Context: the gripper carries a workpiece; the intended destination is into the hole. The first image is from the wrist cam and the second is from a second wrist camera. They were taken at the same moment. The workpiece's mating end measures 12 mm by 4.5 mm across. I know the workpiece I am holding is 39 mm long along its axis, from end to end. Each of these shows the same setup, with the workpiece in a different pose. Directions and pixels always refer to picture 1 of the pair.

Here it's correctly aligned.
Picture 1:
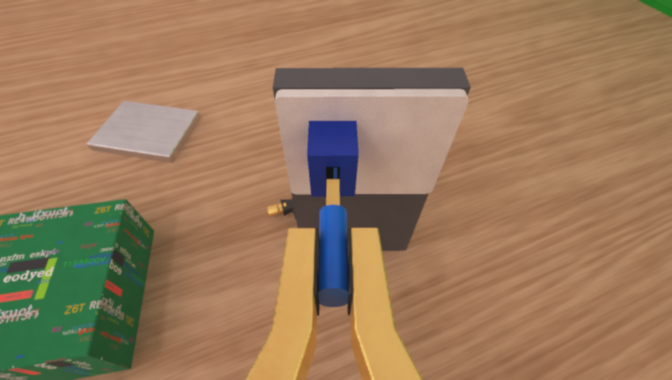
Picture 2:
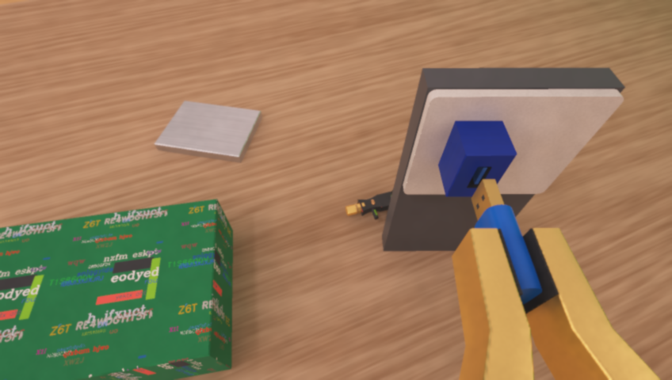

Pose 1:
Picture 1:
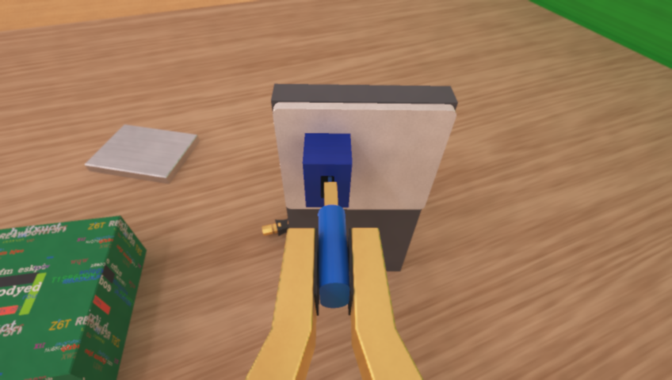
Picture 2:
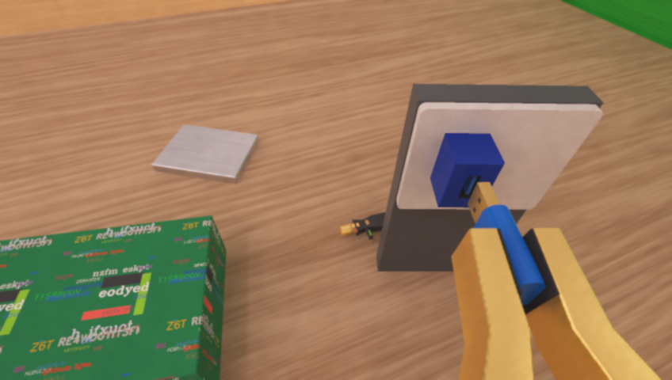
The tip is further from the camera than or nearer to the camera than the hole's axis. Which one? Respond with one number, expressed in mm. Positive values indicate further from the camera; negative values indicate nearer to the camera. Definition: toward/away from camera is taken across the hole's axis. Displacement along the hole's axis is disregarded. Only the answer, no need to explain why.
-2
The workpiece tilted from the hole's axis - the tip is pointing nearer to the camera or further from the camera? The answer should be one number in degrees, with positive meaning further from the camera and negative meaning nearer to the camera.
+0.1
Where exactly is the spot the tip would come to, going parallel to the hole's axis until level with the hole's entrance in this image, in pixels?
(330, 183)

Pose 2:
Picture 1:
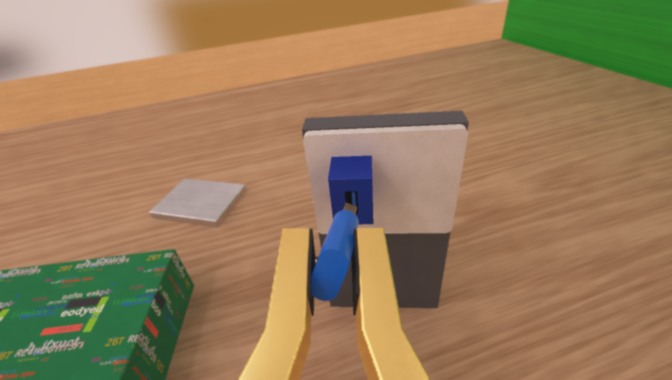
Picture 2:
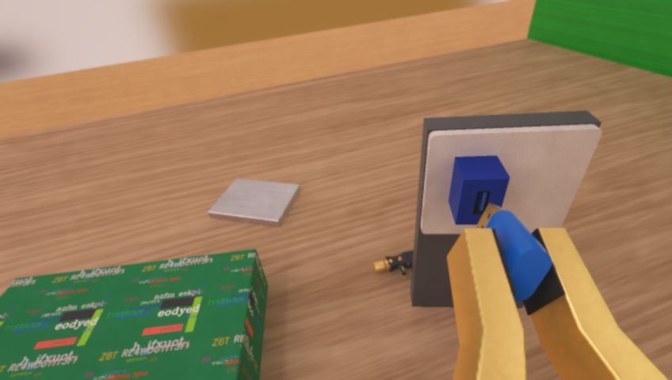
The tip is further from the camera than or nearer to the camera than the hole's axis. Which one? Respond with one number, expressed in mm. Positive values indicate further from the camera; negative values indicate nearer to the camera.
-3
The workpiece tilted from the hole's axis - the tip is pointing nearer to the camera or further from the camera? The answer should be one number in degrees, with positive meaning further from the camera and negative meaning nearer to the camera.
+18.1
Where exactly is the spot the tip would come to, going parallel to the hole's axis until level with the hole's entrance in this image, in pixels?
(347, 198)
